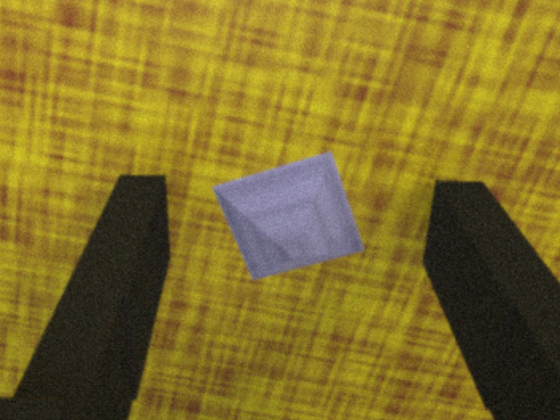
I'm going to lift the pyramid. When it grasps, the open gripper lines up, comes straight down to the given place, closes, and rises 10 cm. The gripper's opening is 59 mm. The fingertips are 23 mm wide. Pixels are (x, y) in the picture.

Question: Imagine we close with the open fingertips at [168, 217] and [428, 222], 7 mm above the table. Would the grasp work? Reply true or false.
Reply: false
